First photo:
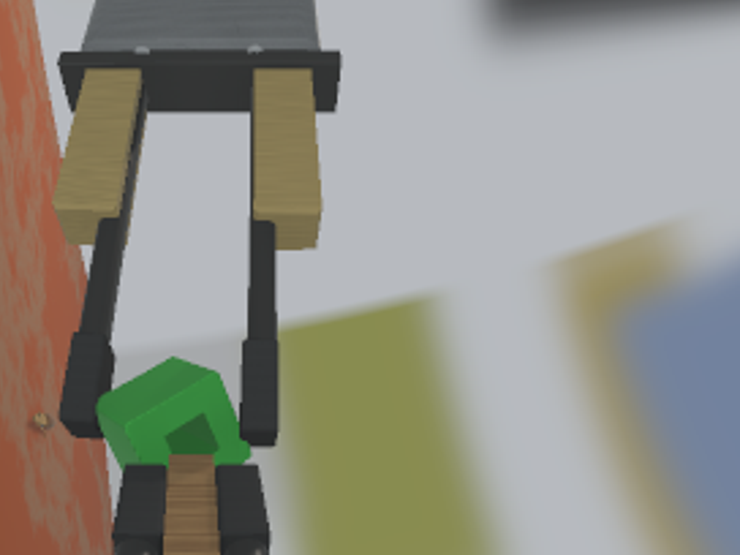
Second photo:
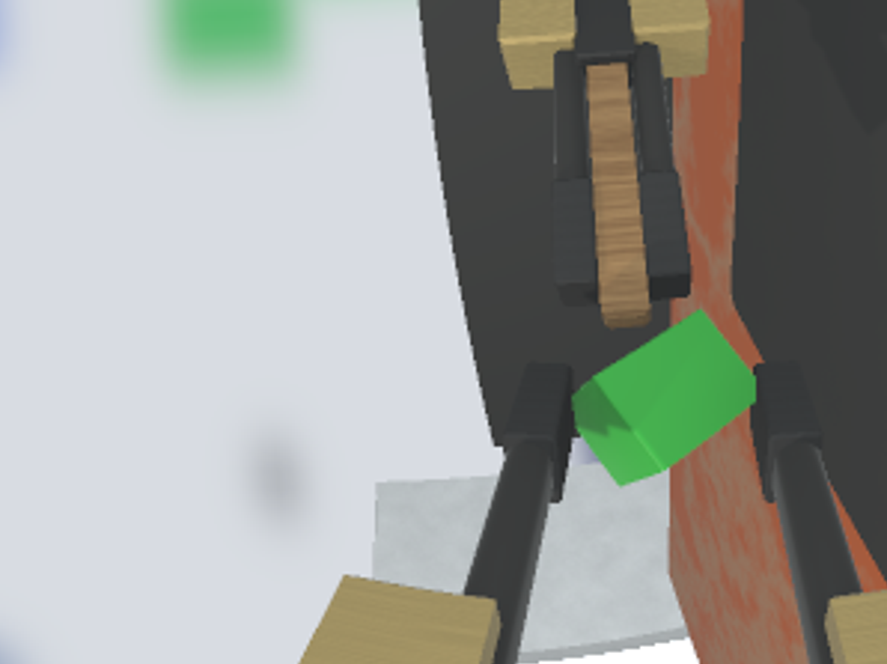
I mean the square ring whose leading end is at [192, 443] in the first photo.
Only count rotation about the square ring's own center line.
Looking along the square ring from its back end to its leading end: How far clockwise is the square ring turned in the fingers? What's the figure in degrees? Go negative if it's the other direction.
25

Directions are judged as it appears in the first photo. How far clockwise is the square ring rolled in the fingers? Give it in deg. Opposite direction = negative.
-25

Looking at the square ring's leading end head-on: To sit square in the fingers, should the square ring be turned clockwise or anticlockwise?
clockwise

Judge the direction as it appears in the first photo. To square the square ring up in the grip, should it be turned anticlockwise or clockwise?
clockwise
